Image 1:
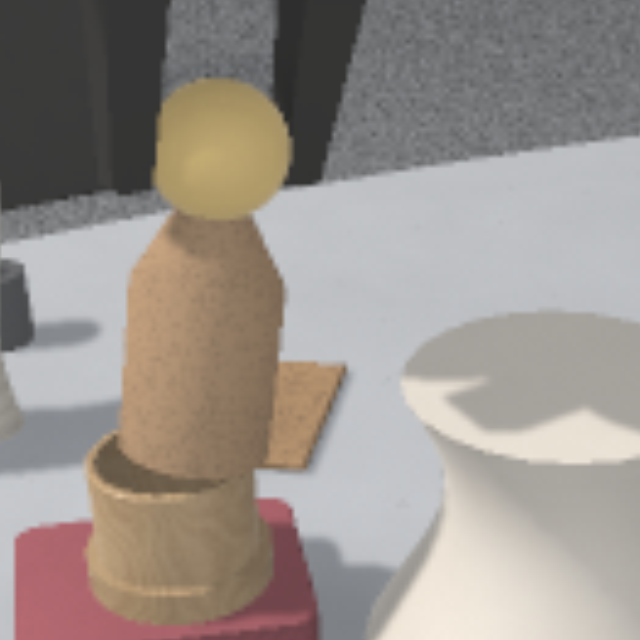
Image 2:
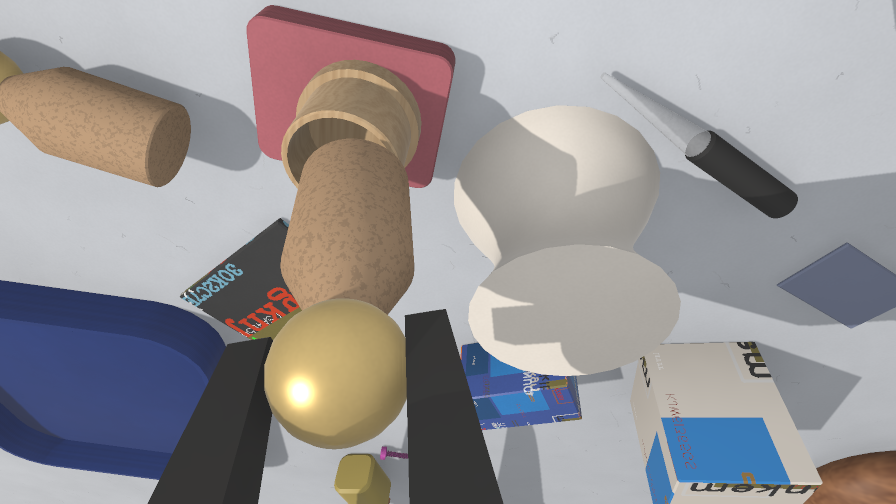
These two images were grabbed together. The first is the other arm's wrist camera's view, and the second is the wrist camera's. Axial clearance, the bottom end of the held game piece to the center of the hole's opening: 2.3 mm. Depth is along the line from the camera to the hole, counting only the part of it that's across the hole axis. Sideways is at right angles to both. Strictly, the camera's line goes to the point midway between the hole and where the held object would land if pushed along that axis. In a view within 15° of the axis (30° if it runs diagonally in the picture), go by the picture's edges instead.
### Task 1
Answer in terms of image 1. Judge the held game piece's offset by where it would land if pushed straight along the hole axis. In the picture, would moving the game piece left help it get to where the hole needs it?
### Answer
Yes
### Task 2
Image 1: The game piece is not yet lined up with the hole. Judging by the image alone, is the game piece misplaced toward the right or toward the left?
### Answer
Toward the right
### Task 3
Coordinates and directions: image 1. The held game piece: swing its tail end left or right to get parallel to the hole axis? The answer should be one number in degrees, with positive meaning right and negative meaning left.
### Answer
-10
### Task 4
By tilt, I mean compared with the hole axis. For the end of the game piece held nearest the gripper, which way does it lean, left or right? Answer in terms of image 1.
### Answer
right
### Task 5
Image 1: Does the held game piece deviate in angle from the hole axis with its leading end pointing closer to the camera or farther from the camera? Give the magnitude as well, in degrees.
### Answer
closer, 3°
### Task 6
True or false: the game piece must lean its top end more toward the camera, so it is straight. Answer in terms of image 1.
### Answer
True
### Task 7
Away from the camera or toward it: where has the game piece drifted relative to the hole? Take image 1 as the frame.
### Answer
Toward it
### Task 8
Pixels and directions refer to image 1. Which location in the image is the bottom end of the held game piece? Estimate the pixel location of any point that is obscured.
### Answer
(193, 447)
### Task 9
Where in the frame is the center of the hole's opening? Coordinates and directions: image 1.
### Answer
(168, 455)
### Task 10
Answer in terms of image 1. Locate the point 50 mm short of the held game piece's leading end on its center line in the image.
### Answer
(217, 155)
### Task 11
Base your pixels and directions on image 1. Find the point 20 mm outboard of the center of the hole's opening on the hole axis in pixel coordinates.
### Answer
(155, 348)
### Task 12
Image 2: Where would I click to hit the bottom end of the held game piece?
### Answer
(356, 184)
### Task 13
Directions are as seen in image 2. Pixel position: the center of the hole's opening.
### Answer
(341, 167)
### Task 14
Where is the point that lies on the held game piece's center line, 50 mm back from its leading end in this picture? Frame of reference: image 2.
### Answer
(341, 365)
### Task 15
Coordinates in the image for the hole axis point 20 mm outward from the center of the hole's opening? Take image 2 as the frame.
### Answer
(316, 221)
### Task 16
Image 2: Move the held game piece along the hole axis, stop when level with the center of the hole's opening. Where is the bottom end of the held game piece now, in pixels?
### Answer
(358, 179)
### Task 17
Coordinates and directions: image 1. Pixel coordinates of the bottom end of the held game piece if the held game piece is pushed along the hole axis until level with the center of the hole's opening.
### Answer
(195, 459)
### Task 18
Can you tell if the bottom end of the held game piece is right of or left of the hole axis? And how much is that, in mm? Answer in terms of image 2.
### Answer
right, 5 mm
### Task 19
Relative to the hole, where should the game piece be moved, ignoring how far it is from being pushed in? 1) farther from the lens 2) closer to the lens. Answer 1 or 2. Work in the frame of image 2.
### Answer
2
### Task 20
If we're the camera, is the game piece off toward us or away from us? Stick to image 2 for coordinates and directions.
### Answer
away from us
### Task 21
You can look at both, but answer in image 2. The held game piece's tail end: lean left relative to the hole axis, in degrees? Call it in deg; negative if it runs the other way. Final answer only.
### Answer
-9
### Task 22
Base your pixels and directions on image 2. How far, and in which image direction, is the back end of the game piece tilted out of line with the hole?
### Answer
9° to the right
